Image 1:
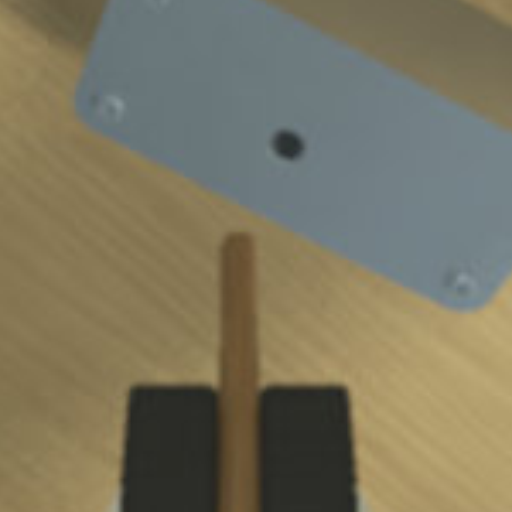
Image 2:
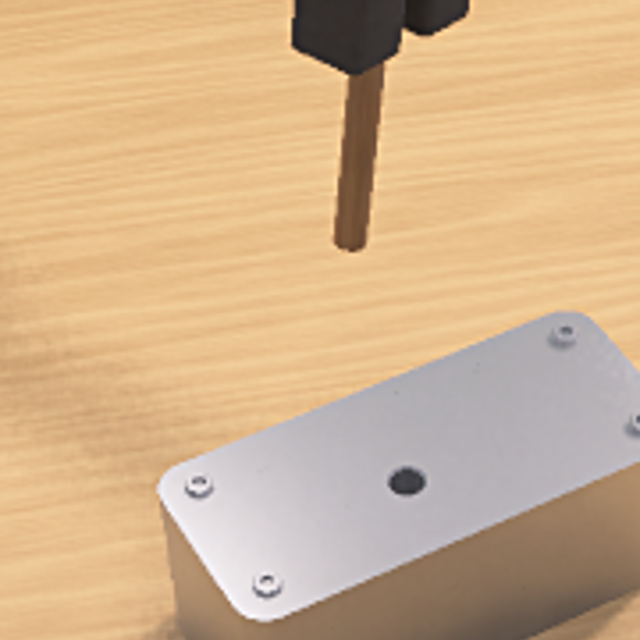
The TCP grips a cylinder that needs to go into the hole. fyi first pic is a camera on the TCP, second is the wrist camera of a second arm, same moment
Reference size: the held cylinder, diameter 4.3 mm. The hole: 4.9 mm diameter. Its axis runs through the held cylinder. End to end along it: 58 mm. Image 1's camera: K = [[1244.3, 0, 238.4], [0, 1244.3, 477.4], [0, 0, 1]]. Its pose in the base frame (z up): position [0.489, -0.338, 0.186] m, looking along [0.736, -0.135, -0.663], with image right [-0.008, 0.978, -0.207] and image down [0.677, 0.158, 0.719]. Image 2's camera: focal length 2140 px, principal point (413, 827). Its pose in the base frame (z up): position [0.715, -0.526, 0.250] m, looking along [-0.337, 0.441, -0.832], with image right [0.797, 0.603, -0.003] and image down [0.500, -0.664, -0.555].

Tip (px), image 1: (238, 246)
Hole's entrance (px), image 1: (285, 146)
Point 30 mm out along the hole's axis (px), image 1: (243, 271)
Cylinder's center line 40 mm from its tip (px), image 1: (238, 487)
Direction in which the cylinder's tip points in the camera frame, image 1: [0.00, -0.72, 0.69]
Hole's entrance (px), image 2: (406, 481)
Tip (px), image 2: (349, 242)
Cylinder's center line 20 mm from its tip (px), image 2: (364, 94)
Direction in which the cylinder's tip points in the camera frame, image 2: [-0.11, 0.69, 0.72]
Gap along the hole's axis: 37 mm
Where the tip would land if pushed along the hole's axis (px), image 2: (357, 448)
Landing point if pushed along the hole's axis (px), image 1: (293, 89)
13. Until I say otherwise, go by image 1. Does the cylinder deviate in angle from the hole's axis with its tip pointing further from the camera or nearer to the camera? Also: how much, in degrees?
Further, 4°
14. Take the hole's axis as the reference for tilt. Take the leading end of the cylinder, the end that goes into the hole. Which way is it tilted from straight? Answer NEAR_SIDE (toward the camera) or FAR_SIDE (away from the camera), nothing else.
FAR_SIDE
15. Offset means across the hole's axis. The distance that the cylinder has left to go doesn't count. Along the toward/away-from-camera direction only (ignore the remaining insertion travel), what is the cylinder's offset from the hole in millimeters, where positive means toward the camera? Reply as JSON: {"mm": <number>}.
{"mm": 9}
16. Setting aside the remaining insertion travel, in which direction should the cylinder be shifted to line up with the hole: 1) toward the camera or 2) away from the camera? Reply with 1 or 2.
2
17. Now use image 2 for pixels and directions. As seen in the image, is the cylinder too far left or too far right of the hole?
Too far left
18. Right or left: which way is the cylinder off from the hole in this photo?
It's off to the left.
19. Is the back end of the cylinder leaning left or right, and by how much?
Right, 7°
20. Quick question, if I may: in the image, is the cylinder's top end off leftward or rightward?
It is off 7° rightward.
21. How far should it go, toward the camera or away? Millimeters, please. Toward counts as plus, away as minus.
+6 mm
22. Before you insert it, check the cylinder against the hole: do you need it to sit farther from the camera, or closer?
Closer
